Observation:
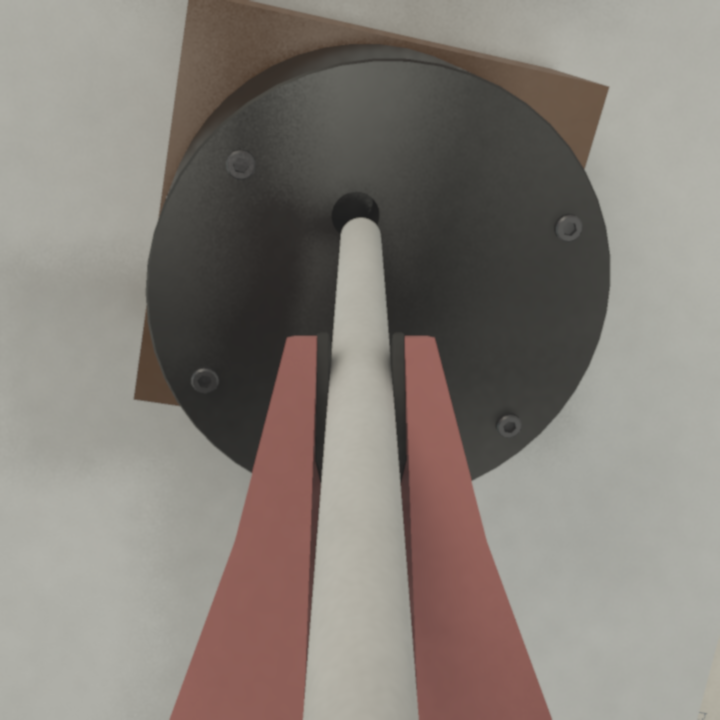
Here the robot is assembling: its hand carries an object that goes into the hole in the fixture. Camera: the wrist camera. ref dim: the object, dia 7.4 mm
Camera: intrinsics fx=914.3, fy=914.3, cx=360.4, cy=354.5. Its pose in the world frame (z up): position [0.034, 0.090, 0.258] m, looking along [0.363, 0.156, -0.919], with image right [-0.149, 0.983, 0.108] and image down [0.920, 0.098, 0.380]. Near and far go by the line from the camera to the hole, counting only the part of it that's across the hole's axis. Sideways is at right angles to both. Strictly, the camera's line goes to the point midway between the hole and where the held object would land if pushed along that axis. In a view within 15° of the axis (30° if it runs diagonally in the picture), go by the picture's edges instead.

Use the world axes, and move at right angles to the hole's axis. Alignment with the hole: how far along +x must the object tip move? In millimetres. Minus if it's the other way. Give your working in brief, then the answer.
Move right ≈ 0.7 mm, along [-0.51, 0.86, 0.00]
Move farther from the camera ≈ -2.3 mm, along [0.86, 0.51, 0.00]
x: 0.7 × -0.51 + -2.3 × 0.86 = -2.3 mm
Answer: -2.3
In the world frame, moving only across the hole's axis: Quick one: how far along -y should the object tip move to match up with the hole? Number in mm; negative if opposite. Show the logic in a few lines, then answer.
Move right ≈ 0.7 mm, along [-0.51, 0.86, 0.00]
Move farther from the camera ≈ -2.3 mm, along [0.86, 0.51, 0.00]
y: 0.7 × 0.86 + -2.3 × 0.51 = -0.6 mm
Answer: 0.6
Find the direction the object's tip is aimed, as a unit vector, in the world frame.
[-0.01, 0.11, -0.99]
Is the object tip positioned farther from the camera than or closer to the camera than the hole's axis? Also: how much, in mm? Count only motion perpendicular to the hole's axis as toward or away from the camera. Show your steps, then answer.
Tip at x=360, y=237, hole at x=355, y=215
Gap along the axis ≈ 7.2 mm
Pushed straight in, it lands at x=356, y=227
Its miss has a component of 11.5 px farther from the camera
Scale that way ≈ 5.03 px/mm
Offset = 11.5 / 5.03 = 2.3 mm
Answer: Farther, 2.3 mm
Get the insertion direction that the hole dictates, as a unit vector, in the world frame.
[0.00, 0.00, -1.00]
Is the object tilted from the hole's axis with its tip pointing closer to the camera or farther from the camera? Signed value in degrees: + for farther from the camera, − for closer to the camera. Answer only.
3
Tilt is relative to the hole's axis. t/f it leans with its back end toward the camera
true
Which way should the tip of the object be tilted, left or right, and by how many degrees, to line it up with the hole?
Left, 6 degrees
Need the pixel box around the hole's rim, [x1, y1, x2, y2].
[331, 191, 379, 239]
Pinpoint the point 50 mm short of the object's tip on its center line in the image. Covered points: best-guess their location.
x=360, y=332
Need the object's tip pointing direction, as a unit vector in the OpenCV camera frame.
[0.00, -0.38, 0.93]
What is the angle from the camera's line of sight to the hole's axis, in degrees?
15°
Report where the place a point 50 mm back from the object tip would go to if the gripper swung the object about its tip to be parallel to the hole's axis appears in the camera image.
x=400, y=333
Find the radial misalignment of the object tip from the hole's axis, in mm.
2.4 mm
